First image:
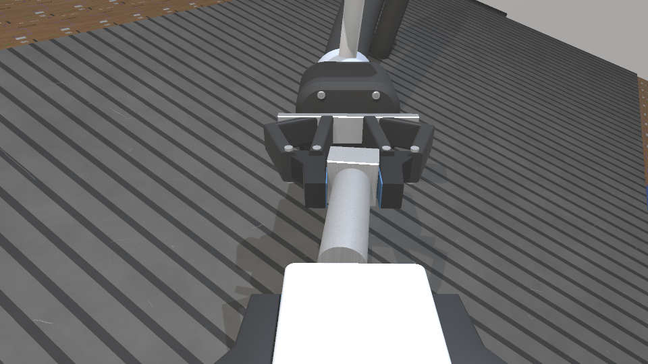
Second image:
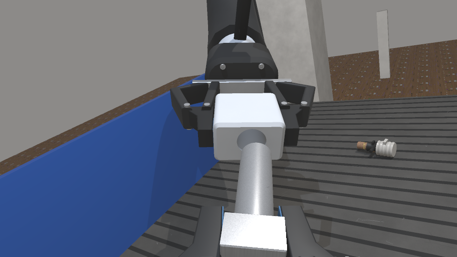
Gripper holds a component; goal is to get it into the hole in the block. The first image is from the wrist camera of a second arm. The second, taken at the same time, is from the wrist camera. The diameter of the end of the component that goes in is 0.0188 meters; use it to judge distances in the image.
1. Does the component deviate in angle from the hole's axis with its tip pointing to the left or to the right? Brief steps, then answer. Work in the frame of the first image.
Tip at x=341, y=265
50 mm back along its center line: x=350, y=192
If it were straight, that would be at x=339, y=192
The difference has a component of 11.4 px to the right
At about 2.07 px/mm, that's 11.4 / 2.07 = 5.5 mm
Its tail end leans asin(5.5 / 50) = 6° that way, so its tip points to the left
Answer: left
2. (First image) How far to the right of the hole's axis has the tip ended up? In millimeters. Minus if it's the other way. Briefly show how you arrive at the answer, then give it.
Tip at x=341, y=265, hole at x=348, y=287
Gap along the axis ≈ 12.3 mm
Pushed straight in, it lands at x=342, y=290
Its miss has a component of 6.2 px to the left
Scale that way ≈ 2.86 px/mm
Offset = 6.2 / 2.86 = 2.2 mm
Answer: -2.2
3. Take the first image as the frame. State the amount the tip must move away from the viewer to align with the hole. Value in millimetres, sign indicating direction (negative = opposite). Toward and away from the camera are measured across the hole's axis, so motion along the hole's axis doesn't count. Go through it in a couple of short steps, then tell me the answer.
The first image: tip at x=341, y=265, hole at x=348, y=287
The second image: tip at x=256, y=155, hole at x=251, y=141
Let g be the gap along the axis, d the offset away from the first image's camera, and s the offset to the right in the first image
s ≈ -2.2 mm
In the first image it looks 7.8 mm out along the axis: 0.73 g - 0.69 d - 0.01 s = 7.8
In the second image it looks 8.7 mm out along the axis: 0.57 g + 0.8 d - 0.16 s = 8.7
Solving: g = 12.3 mm, d = 1.7 mm
Answer: -1.7
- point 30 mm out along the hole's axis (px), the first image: x=345, y=232
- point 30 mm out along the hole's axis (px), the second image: x=255, y=171
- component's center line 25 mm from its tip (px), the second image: x=255, y=182
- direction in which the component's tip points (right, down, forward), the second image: [0.11, -0.53, 0.84]
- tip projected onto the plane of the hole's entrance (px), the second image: x=254, y=143
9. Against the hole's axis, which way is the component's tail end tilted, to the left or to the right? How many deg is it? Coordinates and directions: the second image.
6° left
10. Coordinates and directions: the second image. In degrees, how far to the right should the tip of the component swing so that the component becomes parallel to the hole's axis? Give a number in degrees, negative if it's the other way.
-6
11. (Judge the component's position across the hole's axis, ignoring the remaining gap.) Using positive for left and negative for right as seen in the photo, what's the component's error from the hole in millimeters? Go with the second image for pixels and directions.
-1.8 mm
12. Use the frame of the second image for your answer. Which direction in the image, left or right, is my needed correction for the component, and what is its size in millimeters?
Left, 1.8 mm
